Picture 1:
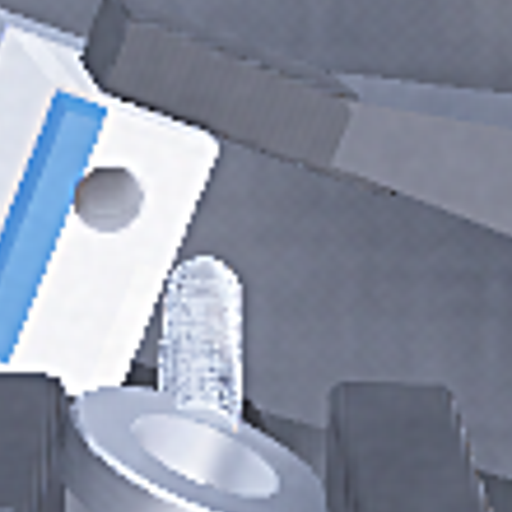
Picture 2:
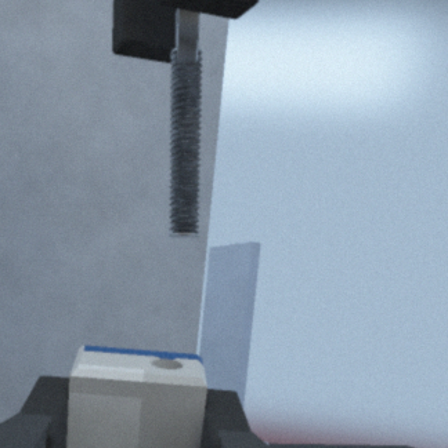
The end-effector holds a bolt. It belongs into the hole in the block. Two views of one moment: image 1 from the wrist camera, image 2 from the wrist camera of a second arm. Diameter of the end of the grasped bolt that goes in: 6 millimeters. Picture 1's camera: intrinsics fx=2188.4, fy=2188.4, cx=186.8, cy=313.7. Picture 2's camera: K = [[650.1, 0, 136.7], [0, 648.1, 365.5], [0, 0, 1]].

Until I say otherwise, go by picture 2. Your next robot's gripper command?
Tilt the bolt's rear end 5 degrees to the right and 14 degrees nearer to the camera, pivoting on its leading end. Shift the bolt 0.9 mm to the left and 2.1 mm further from the camera. Then slide it straight in.
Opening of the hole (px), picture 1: (109, 200)
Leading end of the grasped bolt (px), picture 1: (203, 291)
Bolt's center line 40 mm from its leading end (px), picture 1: (194, 481)
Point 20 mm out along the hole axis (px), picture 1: (158, 267)
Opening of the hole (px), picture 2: (167, 362)
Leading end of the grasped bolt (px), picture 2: (184, 236)
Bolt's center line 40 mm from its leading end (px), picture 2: (187, 14)
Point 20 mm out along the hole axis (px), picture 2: (176, 267)
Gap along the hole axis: 26.5 mm
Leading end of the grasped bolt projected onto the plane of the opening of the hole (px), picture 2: (171, 366)
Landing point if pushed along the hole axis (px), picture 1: (133, 199)
